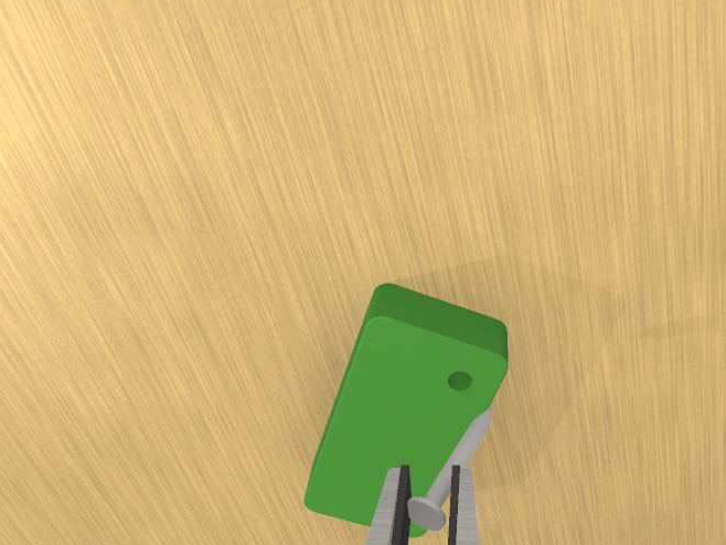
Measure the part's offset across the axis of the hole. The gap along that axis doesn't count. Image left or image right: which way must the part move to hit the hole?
Image left
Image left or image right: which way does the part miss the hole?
Image right
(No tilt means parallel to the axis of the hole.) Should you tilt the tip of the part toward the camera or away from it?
away
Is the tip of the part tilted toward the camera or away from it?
toward
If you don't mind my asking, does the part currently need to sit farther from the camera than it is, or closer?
closer
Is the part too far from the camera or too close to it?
Too far from the camera, by 4.7 mm.
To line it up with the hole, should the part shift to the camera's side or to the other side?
the camera's side
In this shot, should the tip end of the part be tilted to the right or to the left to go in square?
It should be tilted to the left.
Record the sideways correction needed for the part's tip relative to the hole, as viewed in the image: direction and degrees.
Left, 24°
